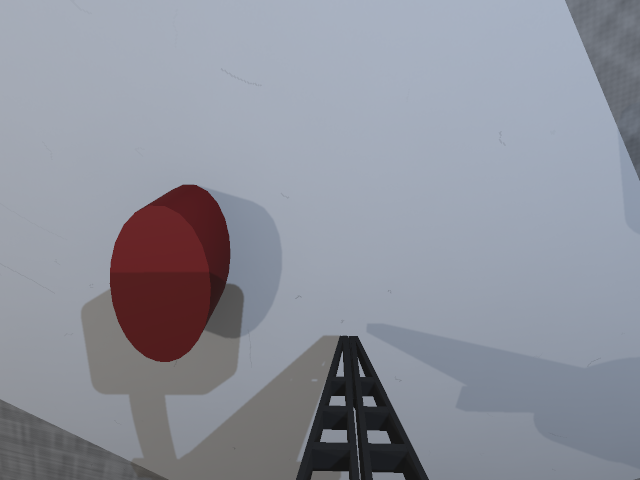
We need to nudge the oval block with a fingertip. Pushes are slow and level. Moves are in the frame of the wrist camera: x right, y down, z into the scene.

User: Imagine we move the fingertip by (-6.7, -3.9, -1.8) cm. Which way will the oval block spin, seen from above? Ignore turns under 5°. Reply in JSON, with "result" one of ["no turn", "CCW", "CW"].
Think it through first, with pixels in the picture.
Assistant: The push goes from (348, 340) to (187, 260).
In the picture, it goes mostly left.
The center of mass is at (175, 277).
The push's line passes above the center of mass.
Pushing left, above the center of mass, turns it counterclockwise.
Answer: {"result": "CCW"}

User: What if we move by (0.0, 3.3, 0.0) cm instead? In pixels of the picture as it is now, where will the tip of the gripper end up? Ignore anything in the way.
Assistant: (348, 411)

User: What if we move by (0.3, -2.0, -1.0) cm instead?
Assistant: (357, 302)
